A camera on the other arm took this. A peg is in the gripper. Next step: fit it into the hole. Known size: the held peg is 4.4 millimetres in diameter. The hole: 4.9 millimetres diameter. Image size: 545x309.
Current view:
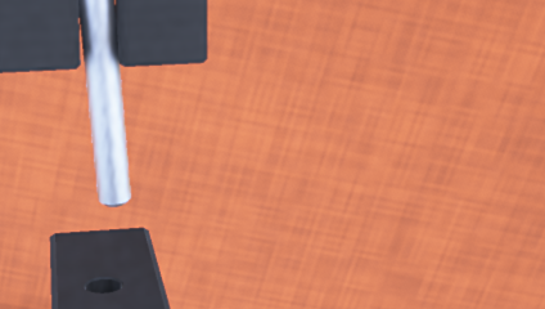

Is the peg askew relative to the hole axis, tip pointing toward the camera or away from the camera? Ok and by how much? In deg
Away, 4°
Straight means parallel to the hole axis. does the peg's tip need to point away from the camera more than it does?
no
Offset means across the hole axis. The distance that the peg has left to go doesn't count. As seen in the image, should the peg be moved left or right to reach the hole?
Left
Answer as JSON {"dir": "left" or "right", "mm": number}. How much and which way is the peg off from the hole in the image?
{"dir": "right", "mm": 2}
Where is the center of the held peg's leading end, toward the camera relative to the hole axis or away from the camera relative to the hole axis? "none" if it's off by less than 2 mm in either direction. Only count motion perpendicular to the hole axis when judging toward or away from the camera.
none
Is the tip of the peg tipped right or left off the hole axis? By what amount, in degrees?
Right, 3°
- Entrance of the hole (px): (103, 284)
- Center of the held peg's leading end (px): (115, 202)
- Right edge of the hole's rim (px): (121, 284)
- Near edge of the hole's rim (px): (104, 292)
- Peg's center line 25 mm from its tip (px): (97, 12)
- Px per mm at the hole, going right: 7.3
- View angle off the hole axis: 65°
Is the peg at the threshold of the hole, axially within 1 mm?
No
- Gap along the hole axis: 12 mm
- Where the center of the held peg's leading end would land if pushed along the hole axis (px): (118, 283)
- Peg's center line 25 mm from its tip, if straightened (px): (107, 9)
